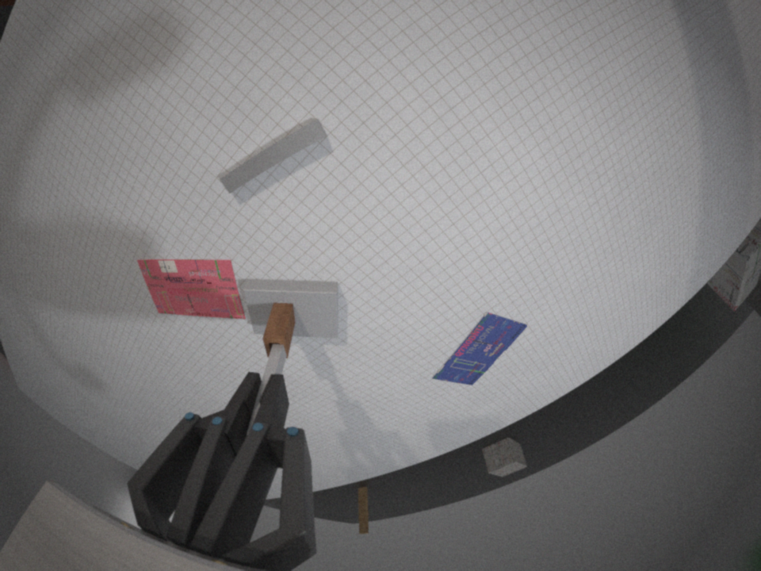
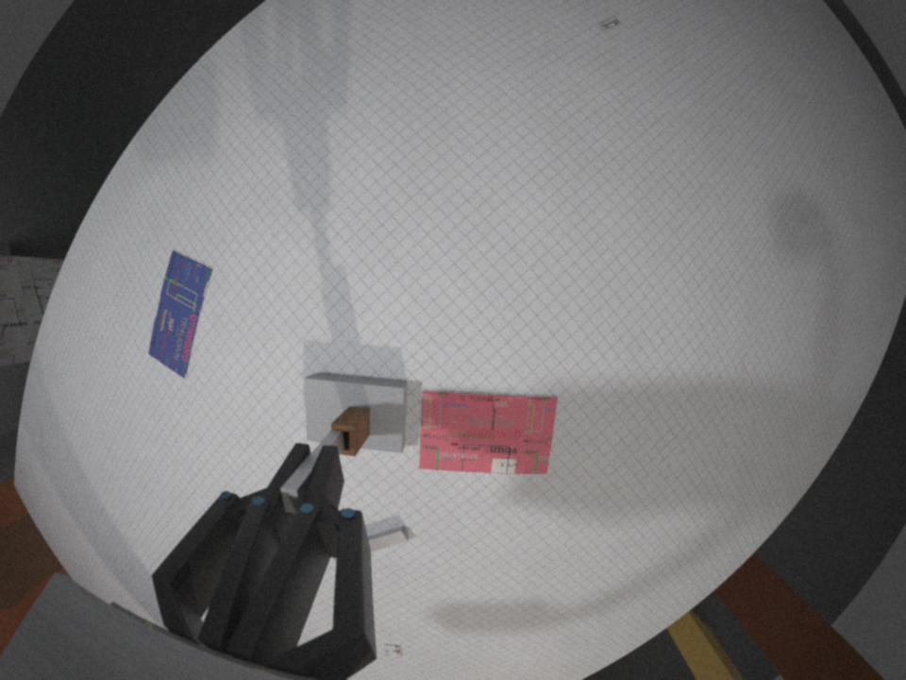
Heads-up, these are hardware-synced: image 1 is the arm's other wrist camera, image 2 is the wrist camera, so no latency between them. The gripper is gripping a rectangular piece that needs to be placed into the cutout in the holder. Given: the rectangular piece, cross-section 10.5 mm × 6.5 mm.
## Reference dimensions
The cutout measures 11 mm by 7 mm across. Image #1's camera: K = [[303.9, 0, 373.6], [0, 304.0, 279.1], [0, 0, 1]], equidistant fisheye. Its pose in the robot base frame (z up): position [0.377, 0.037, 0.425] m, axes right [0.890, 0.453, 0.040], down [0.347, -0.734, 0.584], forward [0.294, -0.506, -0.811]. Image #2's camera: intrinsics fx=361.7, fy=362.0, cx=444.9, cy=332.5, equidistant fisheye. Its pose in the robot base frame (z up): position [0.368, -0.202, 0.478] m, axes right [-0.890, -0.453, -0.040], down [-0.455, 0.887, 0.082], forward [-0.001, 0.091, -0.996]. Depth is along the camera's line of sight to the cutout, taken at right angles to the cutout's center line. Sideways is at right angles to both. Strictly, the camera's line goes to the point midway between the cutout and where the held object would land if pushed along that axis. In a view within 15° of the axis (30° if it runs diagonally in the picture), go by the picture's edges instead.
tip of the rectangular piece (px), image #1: (279, 350)
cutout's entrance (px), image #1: (275, 349)
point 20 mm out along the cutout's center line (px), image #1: (269, 375)
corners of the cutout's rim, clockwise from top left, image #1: (268, 342), (279, 343), (282, 355), (271, 354)
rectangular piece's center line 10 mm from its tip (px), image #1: (276, 362)
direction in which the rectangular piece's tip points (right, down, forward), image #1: [0.00, -0.58, 0.82]
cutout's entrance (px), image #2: (342, 440)
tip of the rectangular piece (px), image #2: (337, 439)
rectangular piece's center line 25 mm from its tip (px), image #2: (322, 458)
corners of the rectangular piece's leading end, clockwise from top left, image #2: (330, 430), (342, 430), (343, 449), (332, 448)
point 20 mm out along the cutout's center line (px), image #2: (330, 455)
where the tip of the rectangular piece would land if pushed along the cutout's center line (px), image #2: (337, 439)
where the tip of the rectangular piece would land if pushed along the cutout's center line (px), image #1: (279, 349)

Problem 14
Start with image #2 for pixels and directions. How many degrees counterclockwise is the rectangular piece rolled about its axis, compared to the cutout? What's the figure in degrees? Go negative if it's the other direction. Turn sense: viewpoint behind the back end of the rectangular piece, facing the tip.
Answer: +4

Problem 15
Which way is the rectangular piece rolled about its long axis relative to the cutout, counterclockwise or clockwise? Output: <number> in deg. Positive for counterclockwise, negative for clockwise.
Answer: +4
